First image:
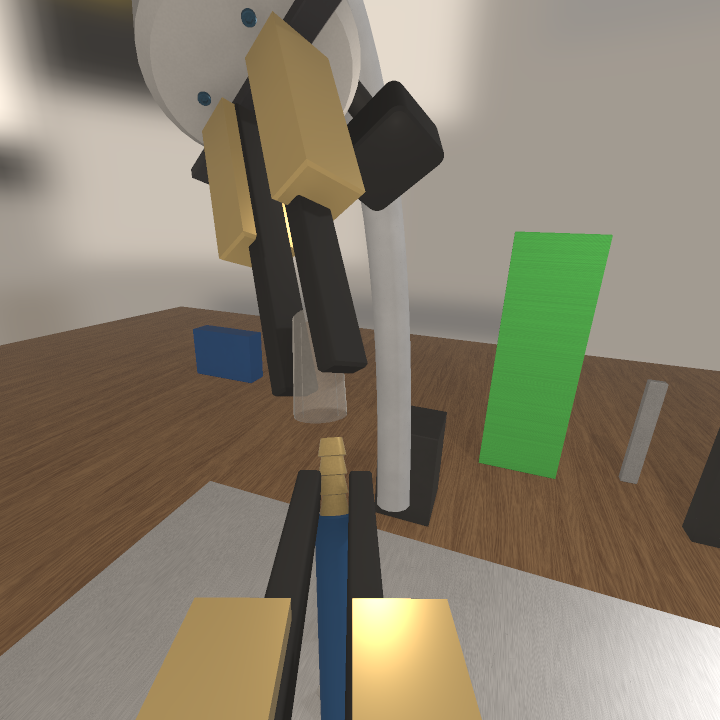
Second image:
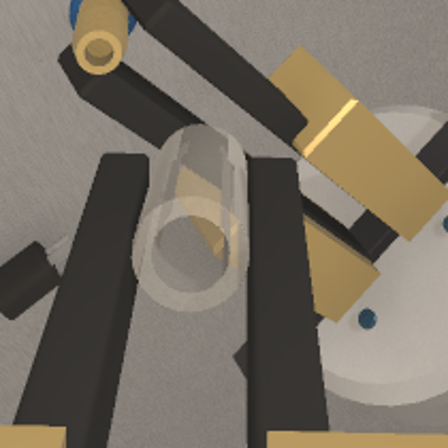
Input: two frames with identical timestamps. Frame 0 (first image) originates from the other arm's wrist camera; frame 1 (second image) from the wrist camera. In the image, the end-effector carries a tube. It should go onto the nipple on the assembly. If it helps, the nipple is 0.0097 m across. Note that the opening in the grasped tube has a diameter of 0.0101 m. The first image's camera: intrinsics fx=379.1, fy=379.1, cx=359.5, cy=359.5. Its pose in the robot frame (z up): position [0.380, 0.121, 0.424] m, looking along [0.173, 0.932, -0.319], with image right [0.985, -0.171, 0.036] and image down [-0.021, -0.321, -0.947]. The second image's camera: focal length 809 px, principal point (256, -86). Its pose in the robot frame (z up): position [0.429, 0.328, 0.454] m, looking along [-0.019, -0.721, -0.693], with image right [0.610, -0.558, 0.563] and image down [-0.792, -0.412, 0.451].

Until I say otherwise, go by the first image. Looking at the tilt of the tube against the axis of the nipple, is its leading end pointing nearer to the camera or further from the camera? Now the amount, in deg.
nearer, 10°
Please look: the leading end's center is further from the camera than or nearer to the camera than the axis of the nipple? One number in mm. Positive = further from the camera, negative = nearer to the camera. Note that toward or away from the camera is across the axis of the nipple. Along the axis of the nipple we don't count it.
-25.3
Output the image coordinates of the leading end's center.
(320, 416)
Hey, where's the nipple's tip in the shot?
(331, 438)
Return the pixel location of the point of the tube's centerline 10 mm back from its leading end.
(319, 383)
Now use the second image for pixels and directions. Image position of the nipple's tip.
(99, 52)
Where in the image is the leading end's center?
(201, 168)
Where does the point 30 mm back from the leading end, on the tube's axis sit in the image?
(191, 248)
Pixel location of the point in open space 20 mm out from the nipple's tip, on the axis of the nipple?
(93, 95)
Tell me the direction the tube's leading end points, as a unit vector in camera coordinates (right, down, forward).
[-0.02, -0.04, 1.00]
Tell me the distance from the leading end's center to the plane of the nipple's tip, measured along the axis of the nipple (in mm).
4.7 mm
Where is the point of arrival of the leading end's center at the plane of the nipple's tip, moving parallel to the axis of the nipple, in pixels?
(199, 156)
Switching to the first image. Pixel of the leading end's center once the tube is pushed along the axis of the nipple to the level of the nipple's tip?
(321, 432)
